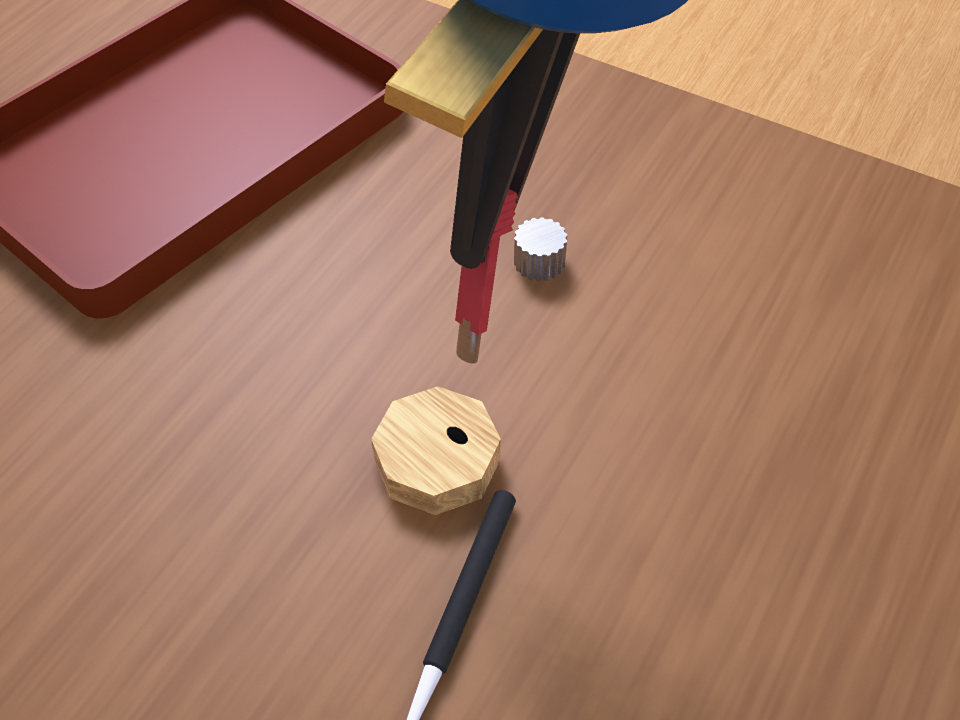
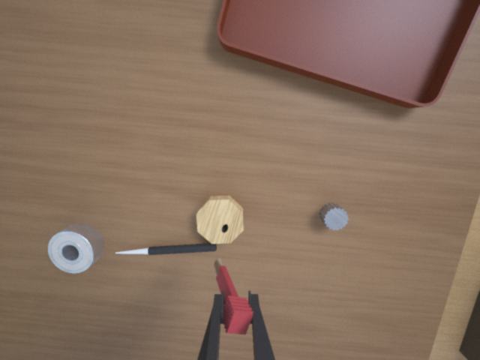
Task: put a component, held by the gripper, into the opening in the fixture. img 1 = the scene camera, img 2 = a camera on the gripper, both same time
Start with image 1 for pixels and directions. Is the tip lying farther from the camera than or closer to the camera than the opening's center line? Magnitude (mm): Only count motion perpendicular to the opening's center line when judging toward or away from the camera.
4 mm closer
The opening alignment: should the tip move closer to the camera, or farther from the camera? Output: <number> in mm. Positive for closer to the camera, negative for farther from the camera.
-4
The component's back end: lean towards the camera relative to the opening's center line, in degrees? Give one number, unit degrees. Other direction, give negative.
-15.7
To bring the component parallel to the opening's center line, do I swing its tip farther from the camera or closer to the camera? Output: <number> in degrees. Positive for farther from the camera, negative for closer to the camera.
+15.7
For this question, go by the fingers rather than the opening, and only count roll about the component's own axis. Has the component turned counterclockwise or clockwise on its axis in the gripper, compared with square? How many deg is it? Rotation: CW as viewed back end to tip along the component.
18.6 degrees clockwise
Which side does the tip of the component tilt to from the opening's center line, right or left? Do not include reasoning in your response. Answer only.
left
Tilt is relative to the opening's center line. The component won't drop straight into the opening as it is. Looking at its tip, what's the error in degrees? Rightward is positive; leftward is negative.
-7.3°
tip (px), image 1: [466, 356]
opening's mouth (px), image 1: [457, 435]
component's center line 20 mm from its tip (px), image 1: [473, 308]
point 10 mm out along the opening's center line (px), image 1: [456, 420]
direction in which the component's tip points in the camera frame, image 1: [-0.11, 0.79, 0.60]
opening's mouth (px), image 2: [224, 228]
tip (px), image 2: [217, 263]
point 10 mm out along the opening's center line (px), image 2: [224, 232]
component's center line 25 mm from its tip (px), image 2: [224, 281]
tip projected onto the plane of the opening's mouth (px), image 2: [223, 234]
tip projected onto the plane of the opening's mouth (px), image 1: [469, 444]
